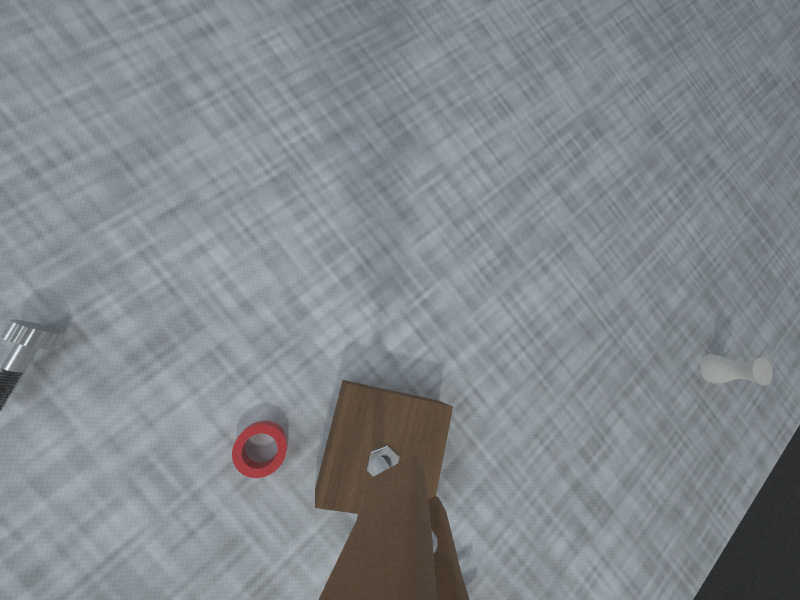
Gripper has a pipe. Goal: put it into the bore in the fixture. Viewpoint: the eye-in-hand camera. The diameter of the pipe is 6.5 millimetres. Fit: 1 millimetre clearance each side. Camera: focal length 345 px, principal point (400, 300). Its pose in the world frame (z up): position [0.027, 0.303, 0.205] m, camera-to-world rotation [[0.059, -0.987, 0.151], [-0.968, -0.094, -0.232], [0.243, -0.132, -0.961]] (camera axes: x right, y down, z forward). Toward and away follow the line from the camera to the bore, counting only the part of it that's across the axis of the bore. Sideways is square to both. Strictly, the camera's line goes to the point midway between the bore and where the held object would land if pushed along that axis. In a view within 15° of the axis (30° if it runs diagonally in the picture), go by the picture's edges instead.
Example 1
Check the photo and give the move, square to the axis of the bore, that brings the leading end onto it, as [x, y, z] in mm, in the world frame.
[-2.5, -3.8, 0.0]
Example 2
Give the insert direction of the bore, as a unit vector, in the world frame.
[0.00, 0.00, -1.00]
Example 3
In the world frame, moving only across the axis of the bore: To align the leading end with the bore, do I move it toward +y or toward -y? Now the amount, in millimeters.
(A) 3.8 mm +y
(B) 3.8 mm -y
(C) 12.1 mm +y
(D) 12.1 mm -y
B
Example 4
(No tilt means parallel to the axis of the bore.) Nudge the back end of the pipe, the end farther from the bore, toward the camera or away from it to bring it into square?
Away from it
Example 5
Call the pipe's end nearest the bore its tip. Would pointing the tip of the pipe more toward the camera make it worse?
No
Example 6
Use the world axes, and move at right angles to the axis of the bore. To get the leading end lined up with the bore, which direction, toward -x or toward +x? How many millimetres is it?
-x, 2.5 mm
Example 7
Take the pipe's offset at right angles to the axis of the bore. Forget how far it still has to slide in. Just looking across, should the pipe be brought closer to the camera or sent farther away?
farther away
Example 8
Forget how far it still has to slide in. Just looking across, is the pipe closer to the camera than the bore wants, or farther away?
closer
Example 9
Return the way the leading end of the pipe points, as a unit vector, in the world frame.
[-0.08, -0.05, -1.00]
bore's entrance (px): (383, 464)
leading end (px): (379, 462)
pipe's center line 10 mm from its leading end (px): (381, 468)
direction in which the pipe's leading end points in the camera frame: [-0.20, 0.21, 0.96]
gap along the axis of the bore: 6.2 mm
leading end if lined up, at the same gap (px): (386, 468)
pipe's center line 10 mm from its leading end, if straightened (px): (382, 469)
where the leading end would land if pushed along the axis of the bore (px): (376, 459)
